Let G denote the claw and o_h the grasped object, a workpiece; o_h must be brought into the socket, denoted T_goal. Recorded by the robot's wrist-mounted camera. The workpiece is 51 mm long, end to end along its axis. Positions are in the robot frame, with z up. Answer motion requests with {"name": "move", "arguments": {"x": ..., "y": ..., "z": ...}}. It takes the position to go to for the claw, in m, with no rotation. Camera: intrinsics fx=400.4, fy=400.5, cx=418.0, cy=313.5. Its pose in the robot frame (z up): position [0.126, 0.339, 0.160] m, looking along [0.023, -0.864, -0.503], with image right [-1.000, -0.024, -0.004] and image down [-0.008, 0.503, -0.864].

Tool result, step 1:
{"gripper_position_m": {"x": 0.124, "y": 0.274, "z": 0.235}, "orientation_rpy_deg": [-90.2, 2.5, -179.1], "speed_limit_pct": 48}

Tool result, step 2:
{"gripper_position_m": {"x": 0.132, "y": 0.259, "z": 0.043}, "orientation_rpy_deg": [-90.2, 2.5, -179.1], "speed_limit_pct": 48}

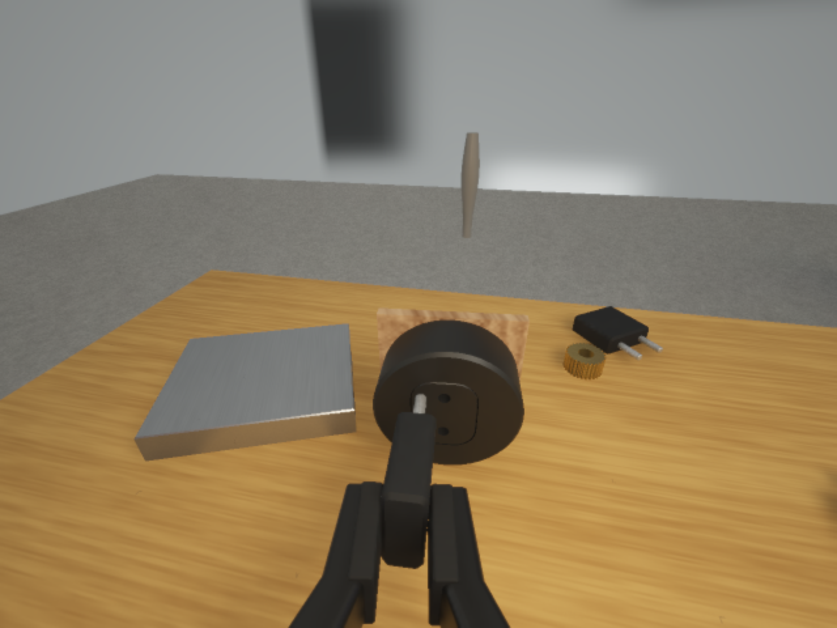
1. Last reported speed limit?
48%
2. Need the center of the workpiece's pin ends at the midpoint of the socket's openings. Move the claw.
{"name": "move", "arguments": {"x": 0.122, "y": 0.254, "z": 0.038}}
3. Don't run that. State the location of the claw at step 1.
{"x": 0.124, "y": 0.274, "z": 0.235}
